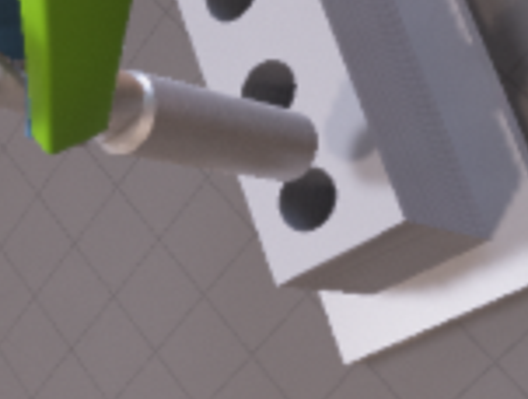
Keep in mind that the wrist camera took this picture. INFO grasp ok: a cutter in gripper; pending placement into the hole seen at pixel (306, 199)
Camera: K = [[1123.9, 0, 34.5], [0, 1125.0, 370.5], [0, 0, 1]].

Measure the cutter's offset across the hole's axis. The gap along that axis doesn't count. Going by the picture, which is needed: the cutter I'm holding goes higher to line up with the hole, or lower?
lower
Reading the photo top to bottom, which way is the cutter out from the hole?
Toward the top
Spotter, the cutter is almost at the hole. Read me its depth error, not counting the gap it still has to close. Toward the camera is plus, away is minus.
+4.4 mm
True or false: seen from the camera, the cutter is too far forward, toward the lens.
True
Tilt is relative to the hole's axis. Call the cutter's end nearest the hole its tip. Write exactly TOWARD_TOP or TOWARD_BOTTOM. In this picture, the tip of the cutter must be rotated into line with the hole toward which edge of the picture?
TOWARD_BOTTOM
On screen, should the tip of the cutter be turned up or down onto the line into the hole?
down
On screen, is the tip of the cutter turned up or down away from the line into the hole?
up
